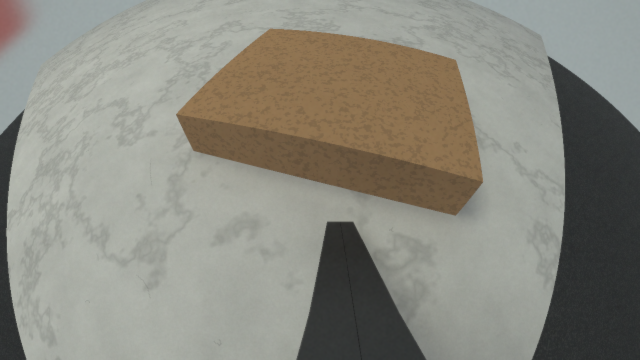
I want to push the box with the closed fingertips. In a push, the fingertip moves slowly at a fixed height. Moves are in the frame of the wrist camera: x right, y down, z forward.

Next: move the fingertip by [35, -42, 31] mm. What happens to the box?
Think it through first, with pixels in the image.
The push goes from [339, 227] to [391, 152].
In the image, it goes mostly up.
The center of mass is at [341, 91]. Projected to the push's height, it's at [340, 101].
The push's line passes right of the center of mass.
Pushing up, right of the center of mass, turns it counterclockwise.
Answer: It slides, and turns counterclockwise by about 15° (seen from above).

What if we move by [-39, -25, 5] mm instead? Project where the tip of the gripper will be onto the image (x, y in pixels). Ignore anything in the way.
[263, 177]

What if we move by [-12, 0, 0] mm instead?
[315, 227]

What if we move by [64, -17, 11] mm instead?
[446, 191]

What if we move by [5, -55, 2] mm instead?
[348, 118]

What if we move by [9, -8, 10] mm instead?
[354, 208]

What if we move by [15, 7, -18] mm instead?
[376, 250]
